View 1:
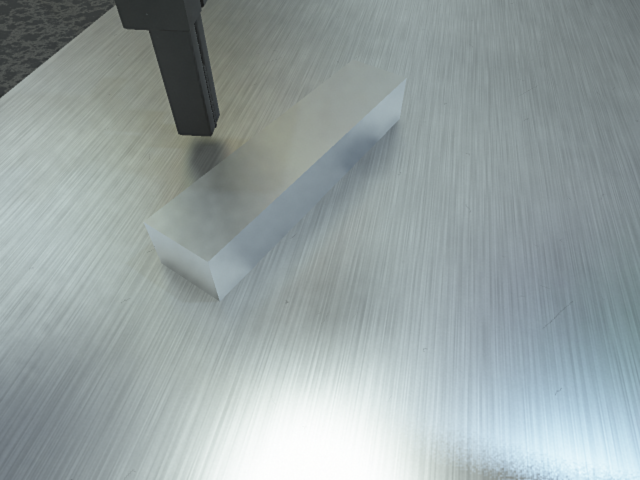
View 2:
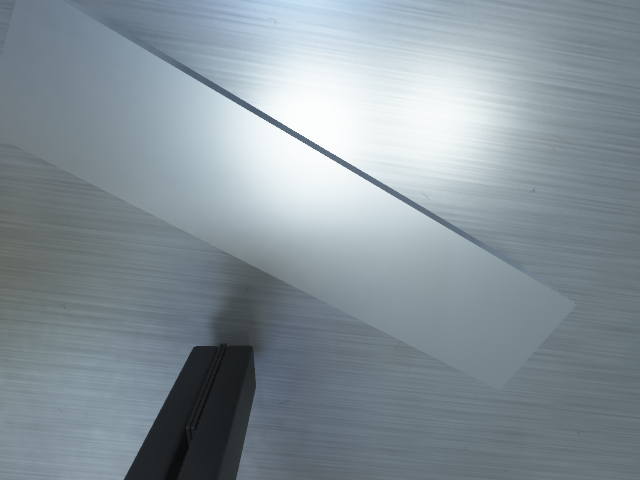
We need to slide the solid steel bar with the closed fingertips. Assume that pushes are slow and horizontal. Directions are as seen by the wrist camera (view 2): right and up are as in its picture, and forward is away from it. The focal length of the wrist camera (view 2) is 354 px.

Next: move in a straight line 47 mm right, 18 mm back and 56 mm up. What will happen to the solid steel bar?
It slides, and turns counterclockwise by about 30° (seen from above).

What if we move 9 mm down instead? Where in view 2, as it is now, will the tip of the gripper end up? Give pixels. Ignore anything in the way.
(226, 390)

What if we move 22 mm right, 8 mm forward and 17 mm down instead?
(289, 404)
